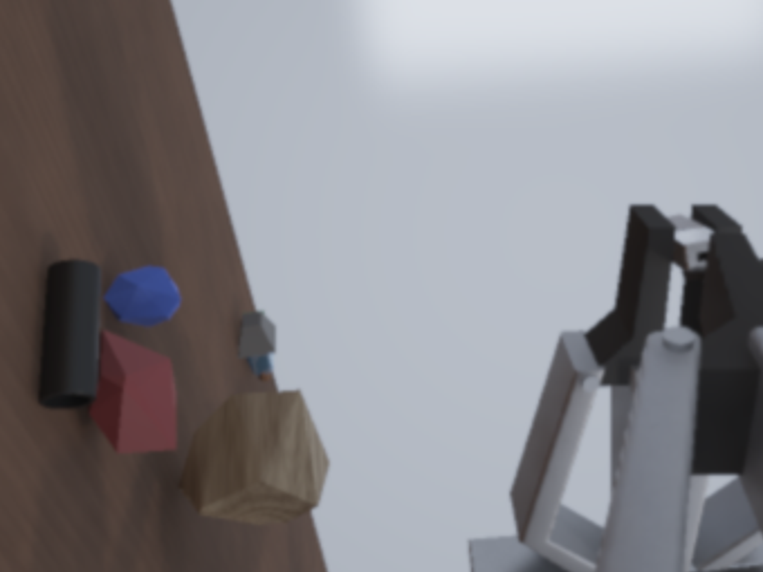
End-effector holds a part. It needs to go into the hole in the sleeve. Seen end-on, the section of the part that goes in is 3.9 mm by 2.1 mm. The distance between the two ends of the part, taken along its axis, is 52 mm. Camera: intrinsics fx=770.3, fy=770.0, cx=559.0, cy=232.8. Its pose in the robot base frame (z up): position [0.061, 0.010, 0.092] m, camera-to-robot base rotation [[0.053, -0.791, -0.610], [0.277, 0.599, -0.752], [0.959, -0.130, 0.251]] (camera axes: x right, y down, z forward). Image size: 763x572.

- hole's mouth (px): (705, 255)
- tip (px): (689, 273)
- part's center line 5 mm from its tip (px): (699, 272)
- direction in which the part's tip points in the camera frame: [-0.30, 0.07, 0.95]
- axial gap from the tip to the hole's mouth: 8.4 mm
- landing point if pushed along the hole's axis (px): (678, 264)
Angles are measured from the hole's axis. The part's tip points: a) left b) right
a
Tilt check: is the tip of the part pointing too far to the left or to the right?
left
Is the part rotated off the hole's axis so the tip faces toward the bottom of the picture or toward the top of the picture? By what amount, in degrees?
15° down
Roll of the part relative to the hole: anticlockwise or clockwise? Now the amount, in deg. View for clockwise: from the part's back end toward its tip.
Unclear from this view: somewhere between 6° clockwise and 29° anticlockwise. I'd look again from closer, or from another side.
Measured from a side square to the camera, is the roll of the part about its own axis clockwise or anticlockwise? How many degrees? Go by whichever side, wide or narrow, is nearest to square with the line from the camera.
Unclear from this view: somewhere between 10° clockwise and 24° anticlockwise. A closer look or another angle would help.
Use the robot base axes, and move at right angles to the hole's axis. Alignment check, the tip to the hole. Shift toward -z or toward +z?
+z
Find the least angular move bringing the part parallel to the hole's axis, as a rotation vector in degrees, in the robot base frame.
[-8, 6, 14]
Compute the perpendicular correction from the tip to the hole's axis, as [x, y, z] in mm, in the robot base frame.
[1.6, 0.1, 6.9]
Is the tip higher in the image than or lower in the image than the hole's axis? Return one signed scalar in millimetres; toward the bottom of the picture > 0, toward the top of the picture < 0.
1.9
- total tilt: 18°
